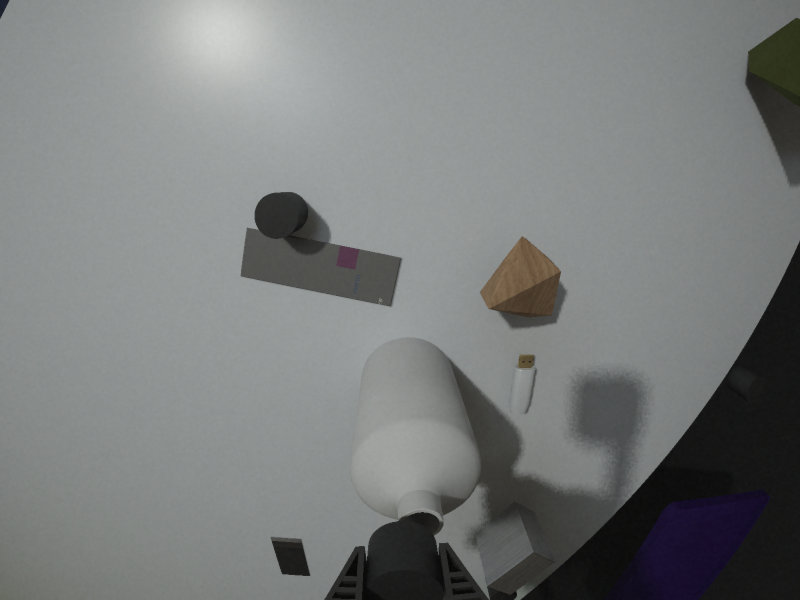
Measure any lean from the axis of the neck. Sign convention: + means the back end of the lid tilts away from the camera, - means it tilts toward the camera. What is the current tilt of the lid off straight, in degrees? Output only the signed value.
-10

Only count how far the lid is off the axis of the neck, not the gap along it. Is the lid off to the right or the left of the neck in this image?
The left
